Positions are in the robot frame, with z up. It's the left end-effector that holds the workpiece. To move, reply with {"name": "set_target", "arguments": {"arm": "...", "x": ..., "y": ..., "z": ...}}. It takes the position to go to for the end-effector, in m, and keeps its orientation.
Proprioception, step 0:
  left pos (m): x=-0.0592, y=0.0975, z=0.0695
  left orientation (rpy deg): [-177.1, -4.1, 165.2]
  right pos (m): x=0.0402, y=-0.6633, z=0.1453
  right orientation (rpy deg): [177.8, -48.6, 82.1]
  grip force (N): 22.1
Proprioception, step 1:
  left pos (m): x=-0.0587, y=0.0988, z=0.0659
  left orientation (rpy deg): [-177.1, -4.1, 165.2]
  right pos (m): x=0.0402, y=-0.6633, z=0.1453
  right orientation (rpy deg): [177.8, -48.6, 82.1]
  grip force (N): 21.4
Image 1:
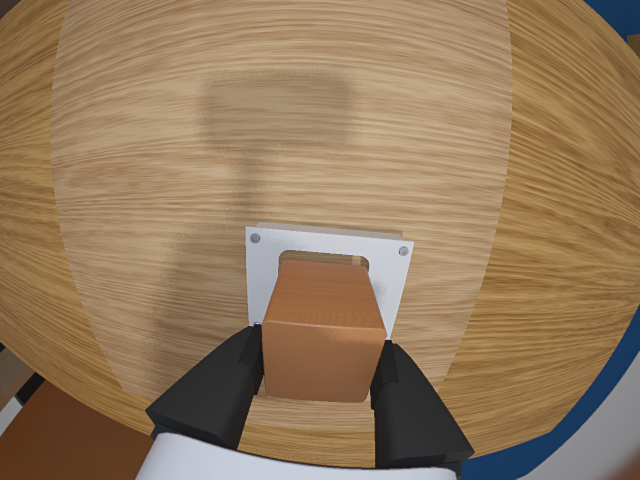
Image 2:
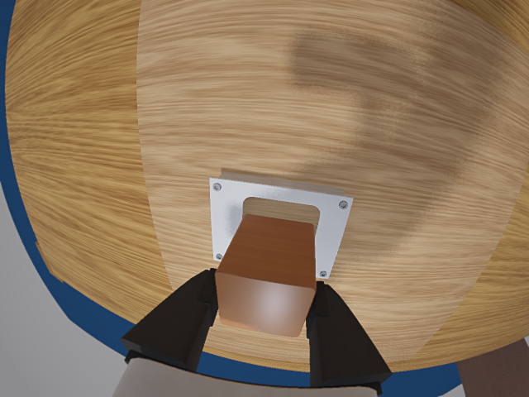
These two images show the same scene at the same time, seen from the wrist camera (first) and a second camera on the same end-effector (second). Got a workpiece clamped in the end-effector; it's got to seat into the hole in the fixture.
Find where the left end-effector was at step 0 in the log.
x=-0.0592, y=0.0975, z=0.0695
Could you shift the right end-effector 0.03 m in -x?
{"name": "set_target", "arguments": {"arm": "right", "x": 0.0102, "y": -0.6633, "z": 0.1453}}
